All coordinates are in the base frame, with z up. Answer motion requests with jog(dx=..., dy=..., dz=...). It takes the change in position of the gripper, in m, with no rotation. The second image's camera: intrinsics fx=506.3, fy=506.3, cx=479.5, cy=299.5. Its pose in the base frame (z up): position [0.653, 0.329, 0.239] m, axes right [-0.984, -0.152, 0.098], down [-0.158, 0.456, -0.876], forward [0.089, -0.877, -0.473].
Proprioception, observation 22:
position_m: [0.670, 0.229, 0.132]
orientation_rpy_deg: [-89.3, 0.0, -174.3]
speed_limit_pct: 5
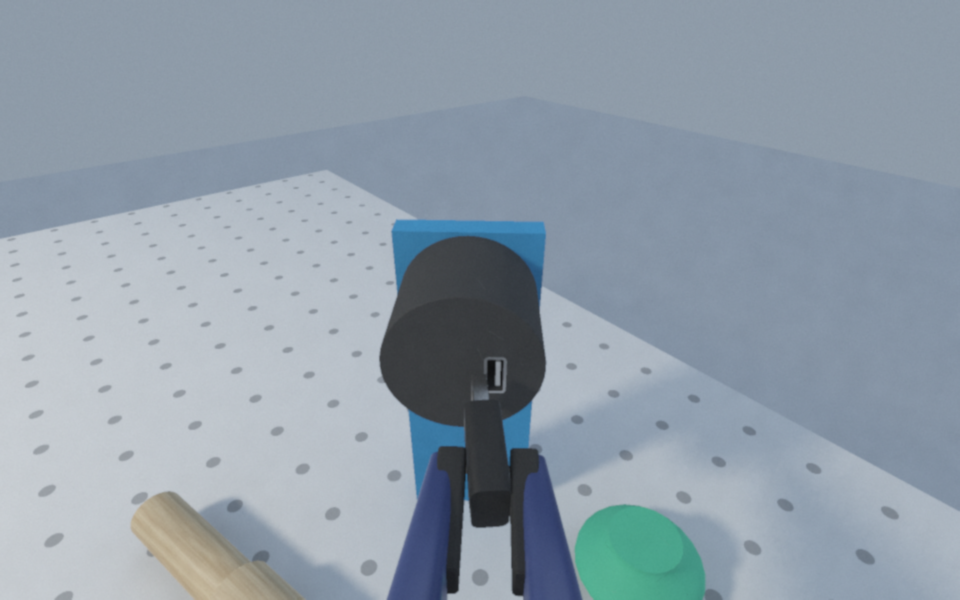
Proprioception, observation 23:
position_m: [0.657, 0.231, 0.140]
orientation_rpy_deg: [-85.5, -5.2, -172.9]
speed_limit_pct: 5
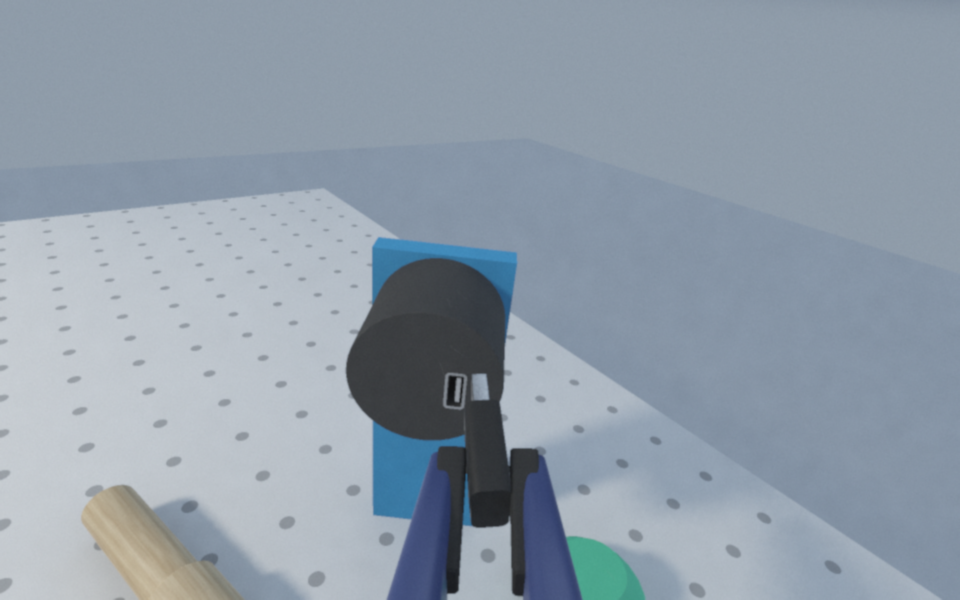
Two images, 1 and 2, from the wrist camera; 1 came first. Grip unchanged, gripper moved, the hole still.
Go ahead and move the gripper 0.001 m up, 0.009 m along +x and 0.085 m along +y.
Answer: jog(dx=0.009, dy=0.085, dz=0.001)

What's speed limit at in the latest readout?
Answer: 5%

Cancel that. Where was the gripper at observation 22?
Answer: [0.670, 0.229, 0.132]
